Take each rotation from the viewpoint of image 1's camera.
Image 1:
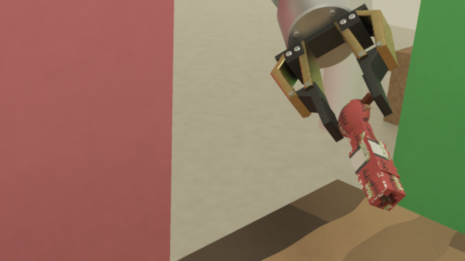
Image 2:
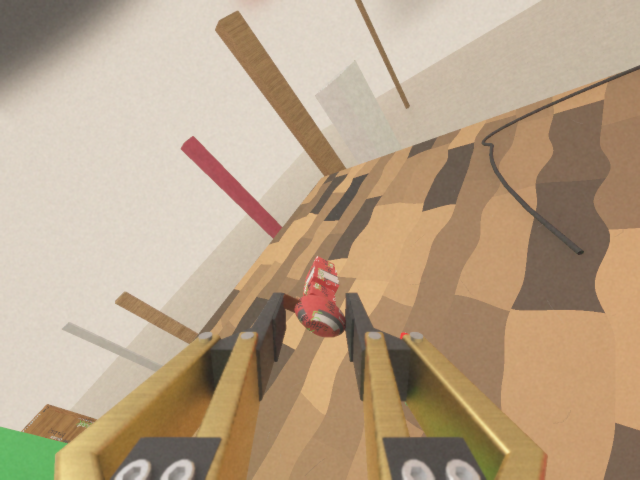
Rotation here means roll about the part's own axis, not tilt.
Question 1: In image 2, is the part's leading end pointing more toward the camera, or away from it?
away
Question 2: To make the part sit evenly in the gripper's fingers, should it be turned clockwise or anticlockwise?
clockwise
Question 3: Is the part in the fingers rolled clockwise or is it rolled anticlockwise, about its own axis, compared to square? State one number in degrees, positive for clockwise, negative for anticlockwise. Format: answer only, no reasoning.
-26
